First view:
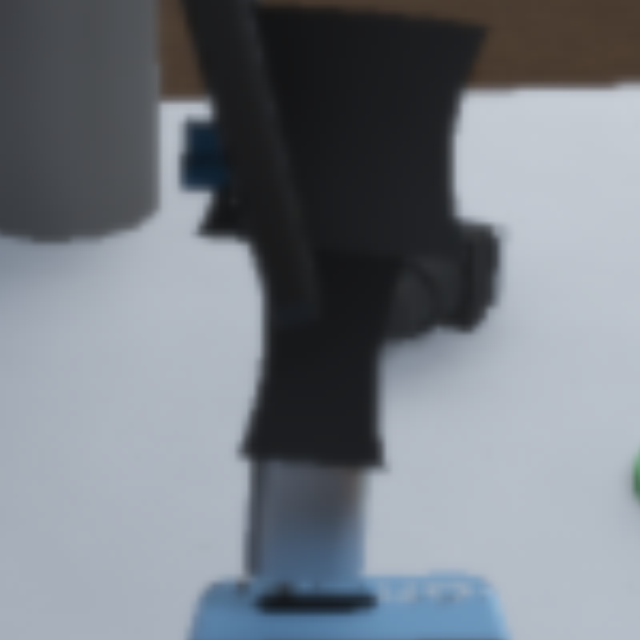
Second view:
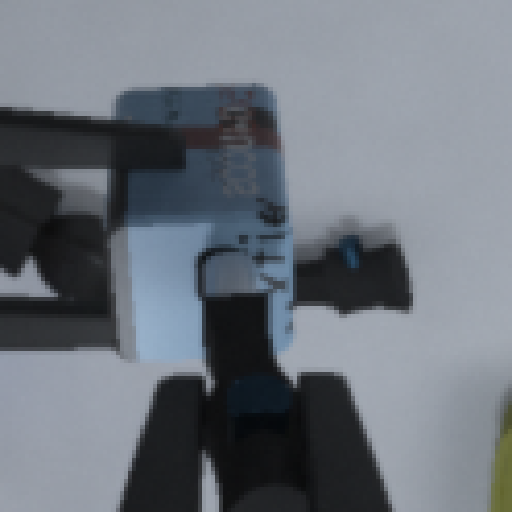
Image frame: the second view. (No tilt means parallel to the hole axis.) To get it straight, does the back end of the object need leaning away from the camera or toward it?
Toward the camera

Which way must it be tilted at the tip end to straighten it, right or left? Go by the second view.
right

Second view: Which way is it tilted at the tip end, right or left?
left

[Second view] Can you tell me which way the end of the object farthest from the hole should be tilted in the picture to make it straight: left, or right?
Left

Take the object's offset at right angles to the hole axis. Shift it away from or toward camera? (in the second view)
Away

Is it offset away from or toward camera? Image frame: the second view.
Toward

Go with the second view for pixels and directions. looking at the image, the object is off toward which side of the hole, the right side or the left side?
the right side
